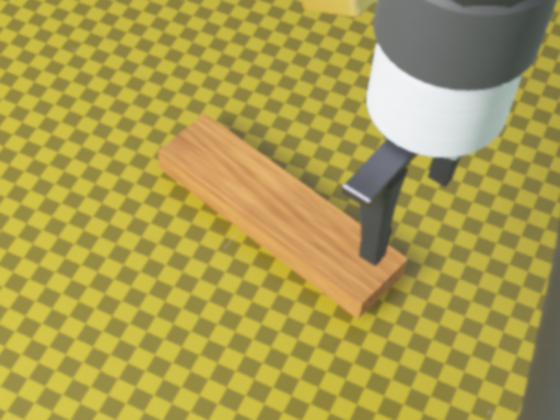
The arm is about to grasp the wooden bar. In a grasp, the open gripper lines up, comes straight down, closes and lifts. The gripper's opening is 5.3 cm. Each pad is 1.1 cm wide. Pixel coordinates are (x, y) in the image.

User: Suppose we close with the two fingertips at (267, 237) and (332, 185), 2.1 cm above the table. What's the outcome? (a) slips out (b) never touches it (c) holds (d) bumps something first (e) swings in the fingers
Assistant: b
